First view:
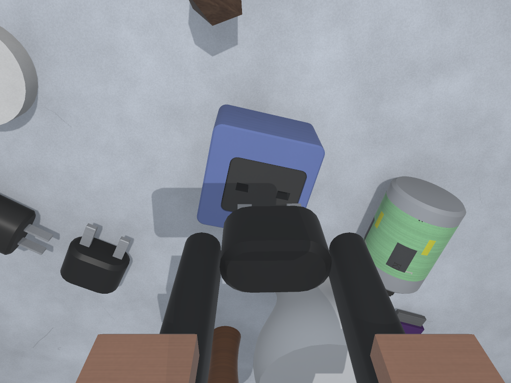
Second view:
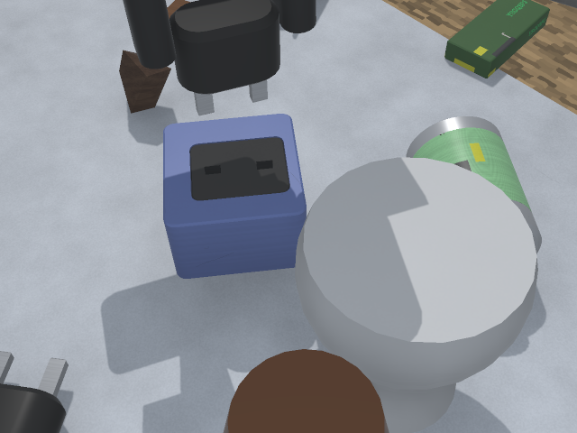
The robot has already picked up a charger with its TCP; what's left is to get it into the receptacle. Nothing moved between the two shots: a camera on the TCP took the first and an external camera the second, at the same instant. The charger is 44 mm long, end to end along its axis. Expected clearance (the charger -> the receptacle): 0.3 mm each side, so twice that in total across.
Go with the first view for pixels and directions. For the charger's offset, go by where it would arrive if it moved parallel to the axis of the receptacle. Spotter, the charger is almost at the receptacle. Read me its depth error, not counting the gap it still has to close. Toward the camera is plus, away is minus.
+7.1 mm

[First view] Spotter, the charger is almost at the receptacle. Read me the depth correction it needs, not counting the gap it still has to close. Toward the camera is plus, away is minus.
-7.1 mm

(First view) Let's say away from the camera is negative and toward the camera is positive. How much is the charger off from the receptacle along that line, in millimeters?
+7.1 mm

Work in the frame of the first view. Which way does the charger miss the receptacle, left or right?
right

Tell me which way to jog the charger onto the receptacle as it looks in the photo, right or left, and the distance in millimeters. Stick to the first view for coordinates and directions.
Left, 2.4 millimeters

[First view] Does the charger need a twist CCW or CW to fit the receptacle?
It needs a 13° twist CW.

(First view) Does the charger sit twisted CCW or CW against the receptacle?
It sits twisted 13° CCW.

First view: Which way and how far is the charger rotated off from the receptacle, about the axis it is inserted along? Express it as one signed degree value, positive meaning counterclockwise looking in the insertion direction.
+13°
